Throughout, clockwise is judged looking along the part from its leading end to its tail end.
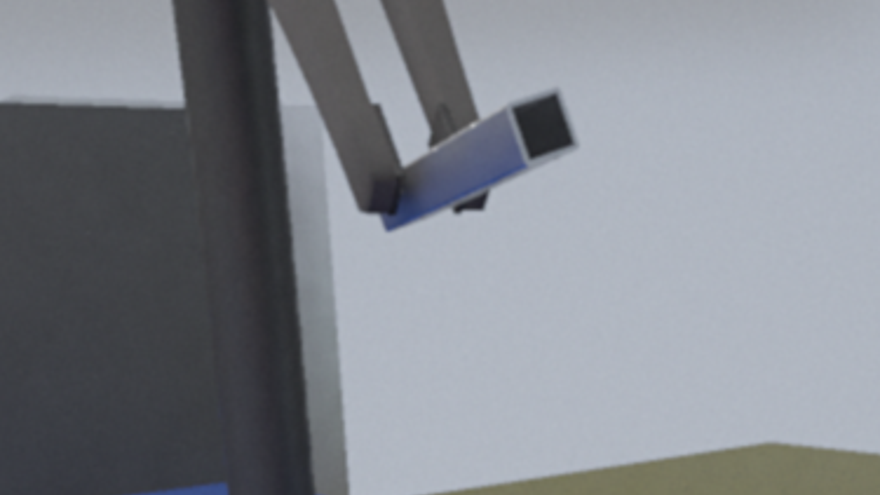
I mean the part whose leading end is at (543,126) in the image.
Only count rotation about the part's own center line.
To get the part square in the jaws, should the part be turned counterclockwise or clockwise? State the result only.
Clockwise
